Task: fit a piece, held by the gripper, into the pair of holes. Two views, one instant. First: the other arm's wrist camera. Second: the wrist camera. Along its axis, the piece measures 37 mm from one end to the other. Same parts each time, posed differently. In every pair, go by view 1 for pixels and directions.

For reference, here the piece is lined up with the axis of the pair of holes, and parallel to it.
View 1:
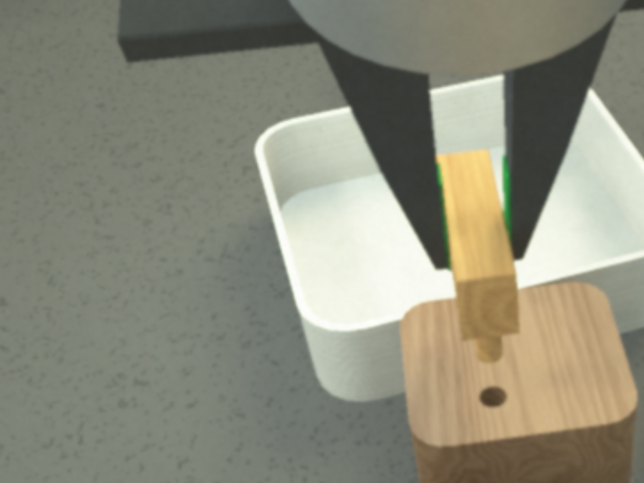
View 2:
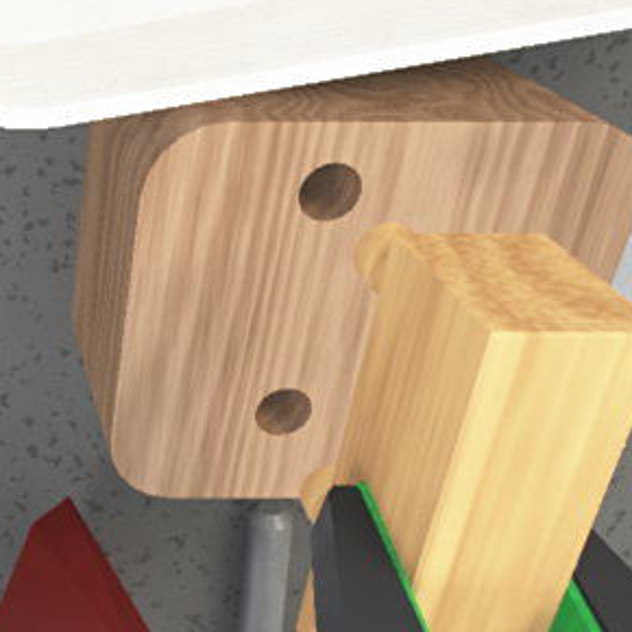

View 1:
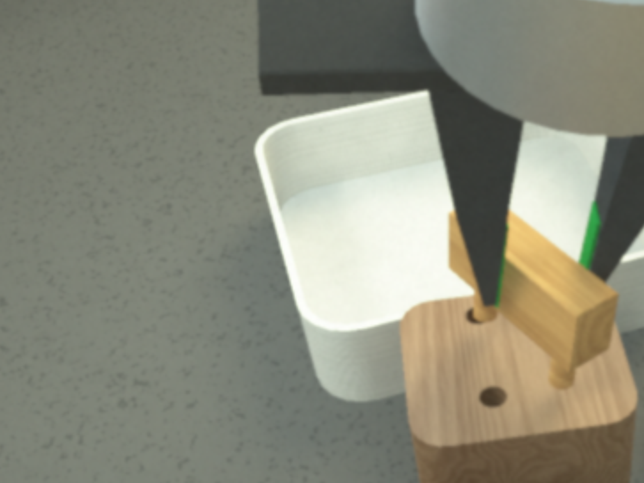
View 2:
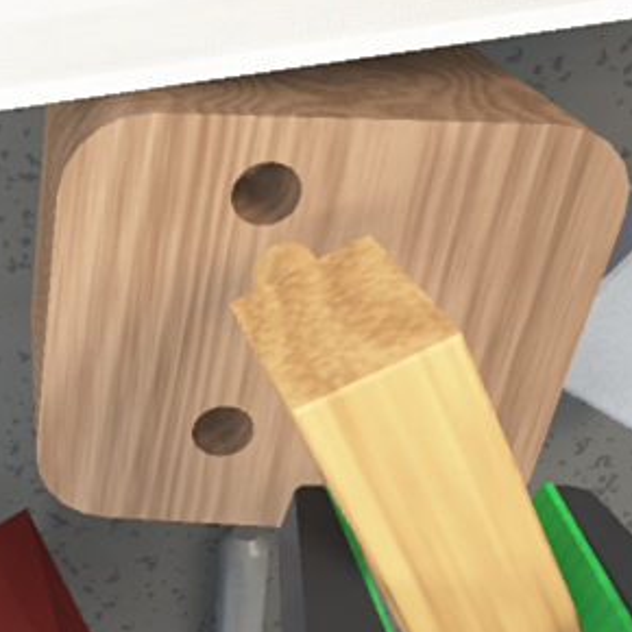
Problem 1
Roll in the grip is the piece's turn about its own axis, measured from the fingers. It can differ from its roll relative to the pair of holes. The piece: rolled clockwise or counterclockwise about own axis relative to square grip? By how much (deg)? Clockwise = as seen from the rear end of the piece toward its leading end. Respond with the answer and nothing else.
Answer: 32° counterclockwise

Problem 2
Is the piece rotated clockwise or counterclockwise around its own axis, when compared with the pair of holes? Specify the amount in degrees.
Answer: 32° counterclockwise

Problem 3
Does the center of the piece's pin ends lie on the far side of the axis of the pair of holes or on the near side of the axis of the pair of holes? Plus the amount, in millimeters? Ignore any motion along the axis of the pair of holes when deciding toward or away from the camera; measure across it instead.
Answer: 3 mm to the near side

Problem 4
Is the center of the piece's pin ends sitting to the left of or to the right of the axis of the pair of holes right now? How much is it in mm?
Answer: 11 mm right

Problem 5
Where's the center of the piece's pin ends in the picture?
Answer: [522, 347]

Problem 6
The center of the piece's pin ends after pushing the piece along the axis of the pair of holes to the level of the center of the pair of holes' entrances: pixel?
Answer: [522, 360]

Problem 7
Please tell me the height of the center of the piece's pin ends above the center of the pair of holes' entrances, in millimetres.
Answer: 5

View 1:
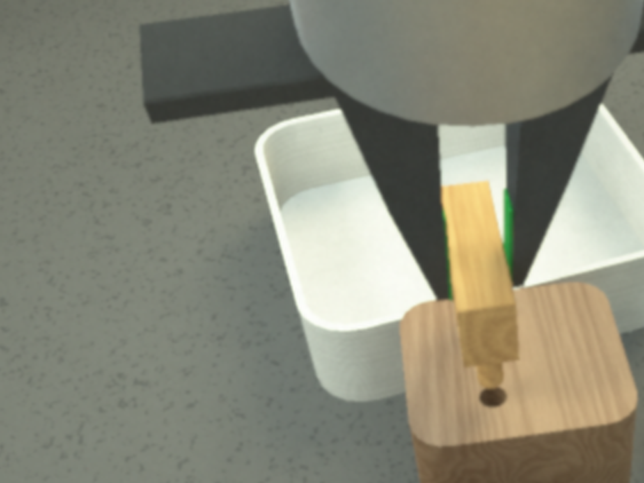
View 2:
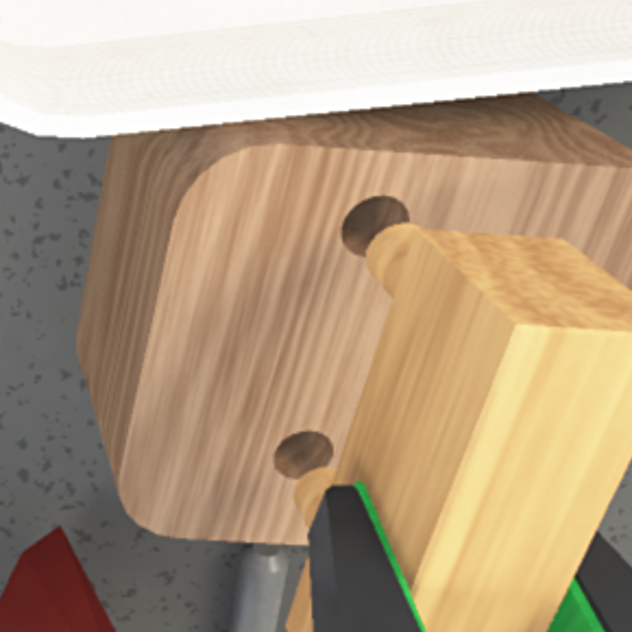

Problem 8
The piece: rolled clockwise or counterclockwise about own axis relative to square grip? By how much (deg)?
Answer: 4° clockwise

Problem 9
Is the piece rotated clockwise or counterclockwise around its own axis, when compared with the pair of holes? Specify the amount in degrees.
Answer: 0°

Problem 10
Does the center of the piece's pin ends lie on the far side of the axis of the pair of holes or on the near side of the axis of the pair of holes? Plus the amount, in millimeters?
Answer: 0 mm

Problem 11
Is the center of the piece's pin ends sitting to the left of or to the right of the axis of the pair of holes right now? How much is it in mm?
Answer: 0 mm

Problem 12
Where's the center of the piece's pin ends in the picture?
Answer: [483, 337]

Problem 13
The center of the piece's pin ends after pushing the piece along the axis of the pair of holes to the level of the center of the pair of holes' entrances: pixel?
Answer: [484, 354]

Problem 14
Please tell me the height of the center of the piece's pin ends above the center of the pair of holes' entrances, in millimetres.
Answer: 7
